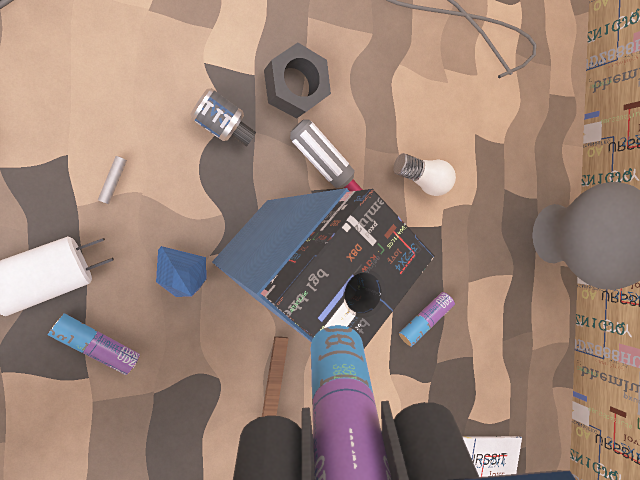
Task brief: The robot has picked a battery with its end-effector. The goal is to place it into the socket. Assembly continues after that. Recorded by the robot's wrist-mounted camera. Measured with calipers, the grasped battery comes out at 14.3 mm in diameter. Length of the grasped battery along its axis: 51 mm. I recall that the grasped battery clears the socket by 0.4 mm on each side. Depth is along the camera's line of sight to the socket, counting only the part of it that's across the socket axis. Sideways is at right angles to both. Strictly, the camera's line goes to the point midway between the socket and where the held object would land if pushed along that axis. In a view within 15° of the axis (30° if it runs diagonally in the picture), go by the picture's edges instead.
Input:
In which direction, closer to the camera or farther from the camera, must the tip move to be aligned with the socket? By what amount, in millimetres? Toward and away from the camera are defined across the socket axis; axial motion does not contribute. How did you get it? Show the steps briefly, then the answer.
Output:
Tip at (336, 346), socket at (364, 293)
Gap along the axis ≈ 31.4 mm
Pushed straight in, it lands at (299, 320)
Its miss has a component of 47.3 px closer to the camera
Scale that way ≈ 2.56 px/mm
Offset = 47.3 / 2.56 = 18.5 mm
Answer: Farther, 18.5 mm
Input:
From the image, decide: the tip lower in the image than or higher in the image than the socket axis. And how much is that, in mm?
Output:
Lower, 18.5 mm
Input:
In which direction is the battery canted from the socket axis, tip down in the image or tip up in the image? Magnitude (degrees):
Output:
Up, 26 degrees
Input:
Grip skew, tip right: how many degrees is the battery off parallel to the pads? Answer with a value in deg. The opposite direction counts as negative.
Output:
0
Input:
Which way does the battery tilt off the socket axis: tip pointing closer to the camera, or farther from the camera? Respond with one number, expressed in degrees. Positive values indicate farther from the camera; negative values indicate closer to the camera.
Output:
8
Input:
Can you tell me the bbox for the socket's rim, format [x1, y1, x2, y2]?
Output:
[346, 273, 382, 314]
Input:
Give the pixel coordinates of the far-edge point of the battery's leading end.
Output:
(357, 357)
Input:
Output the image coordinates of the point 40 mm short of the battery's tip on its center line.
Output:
(352, 475)
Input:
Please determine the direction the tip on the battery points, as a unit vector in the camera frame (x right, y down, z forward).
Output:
[-0.03, -0.38, 0.92]
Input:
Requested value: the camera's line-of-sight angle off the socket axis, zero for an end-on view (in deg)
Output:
29 degrees
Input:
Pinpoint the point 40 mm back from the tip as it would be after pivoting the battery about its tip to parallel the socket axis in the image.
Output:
(422, 405)
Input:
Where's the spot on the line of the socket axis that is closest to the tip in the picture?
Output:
(414, 311)
